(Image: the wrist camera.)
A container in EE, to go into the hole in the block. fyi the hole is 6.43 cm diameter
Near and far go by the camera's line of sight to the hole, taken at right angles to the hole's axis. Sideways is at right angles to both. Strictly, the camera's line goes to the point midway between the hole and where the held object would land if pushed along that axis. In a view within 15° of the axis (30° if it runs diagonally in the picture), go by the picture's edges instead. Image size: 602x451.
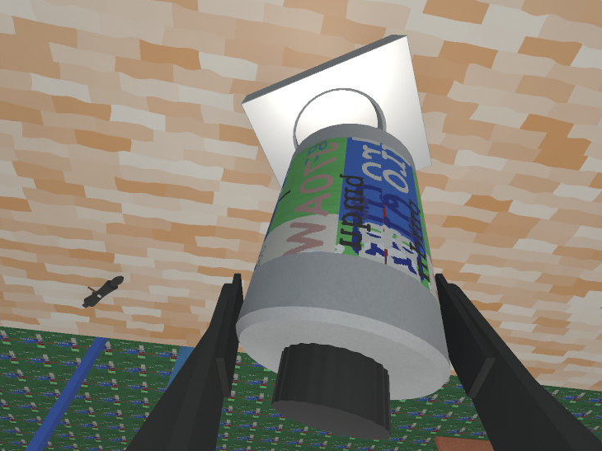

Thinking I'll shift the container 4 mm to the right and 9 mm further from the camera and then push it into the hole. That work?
No. Tilt the container's rear end 17 degrees to the right and 8 degrees nearer to the camera, pivoting on its leading end. Then make that move, and guide it straight in.

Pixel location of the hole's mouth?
[339, 135]

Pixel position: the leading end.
[349, 173]

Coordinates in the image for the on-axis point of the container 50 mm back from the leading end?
[342, 263]

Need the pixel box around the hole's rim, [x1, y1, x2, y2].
[295, 90, 383, 174]

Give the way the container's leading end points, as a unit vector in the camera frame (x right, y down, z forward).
[0.21, -0.65, 0.73]

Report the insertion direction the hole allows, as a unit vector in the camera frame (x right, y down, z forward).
[0.00, -0.45, 0.89]

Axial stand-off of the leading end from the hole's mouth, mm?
77 mm
